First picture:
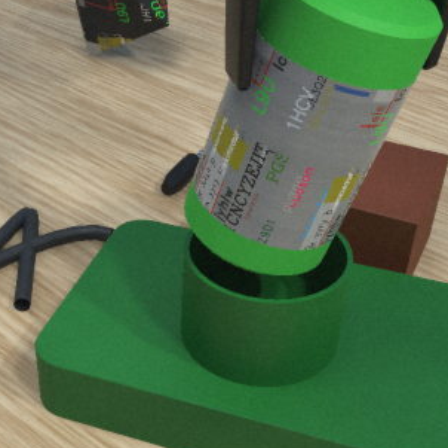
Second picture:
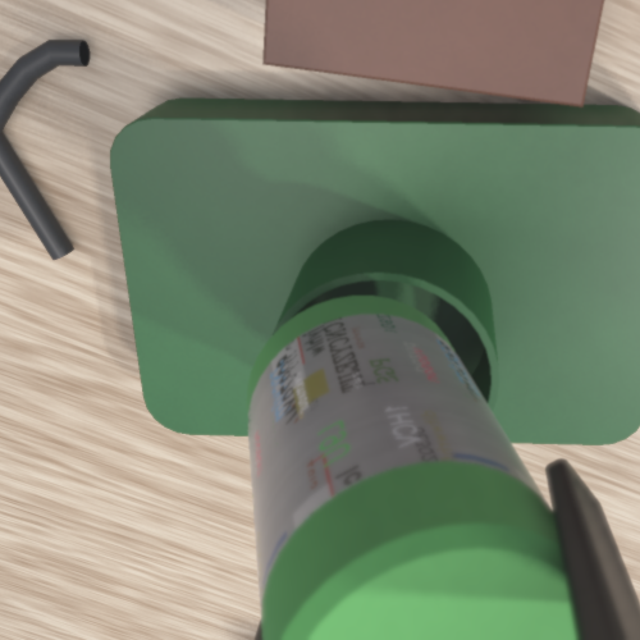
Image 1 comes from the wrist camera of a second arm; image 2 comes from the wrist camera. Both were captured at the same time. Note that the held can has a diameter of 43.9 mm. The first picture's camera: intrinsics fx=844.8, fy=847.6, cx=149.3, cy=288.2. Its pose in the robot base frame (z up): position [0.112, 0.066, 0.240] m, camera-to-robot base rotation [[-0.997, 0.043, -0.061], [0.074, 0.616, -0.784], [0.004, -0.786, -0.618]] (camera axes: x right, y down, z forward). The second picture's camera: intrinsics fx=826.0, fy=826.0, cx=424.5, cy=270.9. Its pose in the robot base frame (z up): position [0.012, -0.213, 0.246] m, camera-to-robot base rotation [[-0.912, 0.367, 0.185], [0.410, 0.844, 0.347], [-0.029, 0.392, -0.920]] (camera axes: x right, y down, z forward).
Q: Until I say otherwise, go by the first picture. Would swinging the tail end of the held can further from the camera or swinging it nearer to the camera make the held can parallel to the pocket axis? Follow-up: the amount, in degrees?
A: 1 deg further
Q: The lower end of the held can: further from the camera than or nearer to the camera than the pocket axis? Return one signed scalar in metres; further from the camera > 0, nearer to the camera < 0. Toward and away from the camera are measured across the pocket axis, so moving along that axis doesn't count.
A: 0.0018
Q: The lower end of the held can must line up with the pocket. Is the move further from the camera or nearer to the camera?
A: Nearer
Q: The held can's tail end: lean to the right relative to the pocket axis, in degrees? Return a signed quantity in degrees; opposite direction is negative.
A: 15
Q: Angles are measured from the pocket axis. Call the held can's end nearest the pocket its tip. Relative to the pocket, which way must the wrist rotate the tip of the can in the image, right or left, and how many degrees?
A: Right, 15 degrees
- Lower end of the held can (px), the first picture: [252, 230]
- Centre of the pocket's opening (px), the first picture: [267, 250]
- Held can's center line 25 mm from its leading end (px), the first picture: [283, 160]
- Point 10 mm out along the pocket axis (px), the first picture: [270, 222]
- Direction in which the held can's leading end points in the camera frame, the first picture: [-0.26, 0.73, 0.64]
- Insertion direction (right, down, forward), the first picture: [0.00, 0.79, 0.62]
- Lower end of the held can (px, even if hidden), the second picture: [354, 390]
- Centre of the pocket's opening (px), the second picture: [381, 380]
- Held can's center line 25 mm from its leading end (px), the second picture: [375, 456]
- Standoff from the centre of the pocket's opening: 0.0054 m
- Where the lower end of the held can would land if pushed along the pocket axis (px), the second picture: [357, 376]
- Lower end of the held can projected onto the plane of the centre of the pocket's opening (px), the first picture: [251, 245]
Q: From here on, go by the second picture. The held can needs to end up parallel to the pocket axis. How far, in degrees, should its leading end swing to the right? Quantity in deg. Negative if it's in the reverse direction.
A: 14
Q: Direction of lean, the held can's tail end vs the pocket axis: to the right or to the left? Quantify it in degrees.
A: 14 deg right
